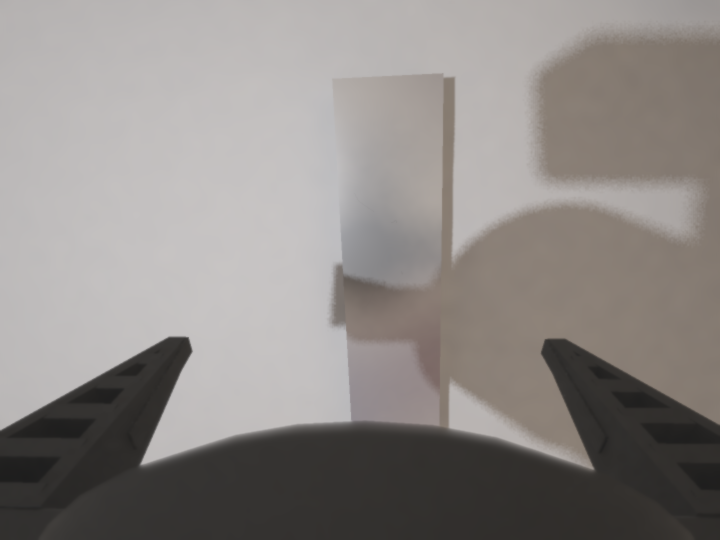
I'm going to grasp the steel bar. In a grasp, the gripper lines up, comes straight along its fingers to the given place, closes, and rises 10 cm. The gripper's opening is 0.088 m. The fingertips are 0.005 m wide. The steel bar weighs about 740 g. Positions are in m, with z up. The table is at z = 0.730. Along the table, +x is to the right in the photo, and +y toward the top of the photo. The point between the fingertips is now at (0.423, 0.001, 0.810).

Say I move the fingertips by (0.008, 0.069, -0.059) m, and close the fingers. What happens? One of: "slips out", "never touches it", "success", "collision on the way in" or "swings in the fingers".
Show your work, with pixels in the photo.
Open fingertips: (263, 91) and (513, 89)
Their height above the table: 0.021 m
Way in: clear.
Between the pads: nothing. They close 0.007 m short of it.
Answer: never touches it

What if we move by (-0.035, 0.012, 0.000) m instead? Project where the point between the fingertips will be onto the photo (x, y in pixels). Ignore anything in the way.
(221, 298)

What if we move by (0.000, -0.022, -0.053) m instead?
(365, 336)

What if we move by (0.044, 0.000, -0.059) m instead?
(476, 279)
